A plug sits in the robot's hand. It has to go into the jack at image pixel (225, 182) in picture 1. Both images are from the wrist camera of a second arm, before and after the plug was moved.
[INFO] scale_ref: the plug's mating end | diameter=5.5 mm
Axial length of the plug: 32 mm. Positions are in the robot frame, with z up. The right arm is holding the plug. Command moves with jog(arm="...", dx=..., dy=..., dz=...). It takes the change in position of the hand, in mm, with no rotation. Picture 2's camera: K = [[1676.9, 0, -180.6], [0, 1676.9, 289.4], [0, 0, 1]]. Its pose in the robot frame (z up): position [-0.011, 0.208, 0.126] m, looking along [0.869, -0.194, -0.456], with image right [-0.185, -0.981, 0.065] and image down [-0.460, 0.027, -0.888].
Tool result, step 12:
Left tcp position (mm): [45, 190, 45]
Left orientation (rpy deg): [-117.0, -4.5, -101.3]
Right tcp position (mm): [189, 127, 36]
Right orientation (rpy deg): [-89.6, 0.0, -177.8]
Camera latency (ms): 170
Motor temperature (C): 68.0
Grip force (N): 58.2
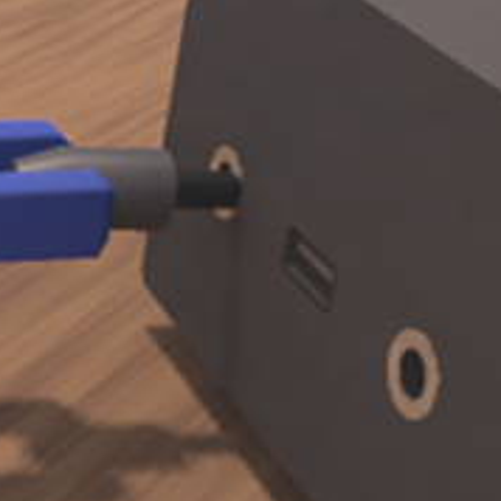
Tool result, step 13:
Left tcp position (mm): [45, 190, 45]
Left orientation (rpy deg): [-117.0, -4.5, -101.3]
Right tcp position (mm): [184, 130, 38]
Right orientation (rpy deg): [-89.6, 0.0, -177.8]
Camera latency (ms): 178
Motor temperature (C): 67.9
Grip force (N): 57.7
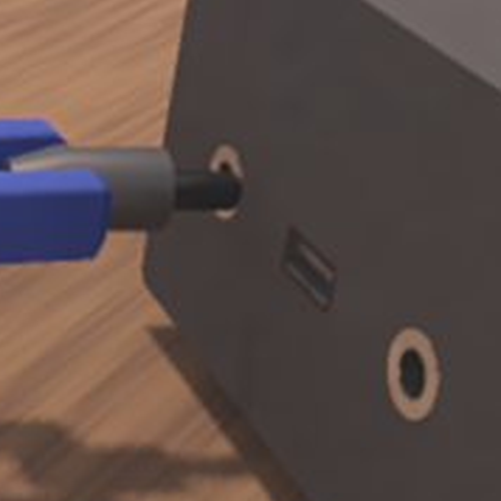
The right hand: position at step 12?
[189, 127, 36]
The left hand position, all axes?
[45, 190, 45]
